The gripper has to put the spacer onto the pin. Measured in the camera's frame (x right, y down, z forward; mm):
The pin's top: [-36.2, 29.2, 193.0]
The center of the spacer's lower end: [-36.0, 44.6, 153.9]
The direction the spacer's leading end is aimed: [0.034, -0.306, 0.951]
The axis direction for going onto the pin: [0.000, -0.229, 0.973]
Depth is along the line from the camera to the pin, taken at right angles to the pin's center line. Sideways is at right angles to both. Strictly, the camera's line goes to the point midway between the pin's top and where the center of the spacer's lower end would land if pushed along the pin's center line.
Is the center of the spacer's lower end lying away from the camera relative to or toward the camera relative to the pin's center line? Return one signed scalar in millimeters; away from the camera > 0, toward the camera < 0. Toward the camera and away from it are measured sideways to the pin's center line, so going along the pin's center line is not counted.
5.3
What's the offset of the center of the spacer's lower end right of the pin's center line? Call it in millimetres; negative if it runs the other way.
2.7
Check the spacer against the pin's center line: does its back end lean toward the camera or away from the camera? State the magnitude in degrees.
away, 5 degrees
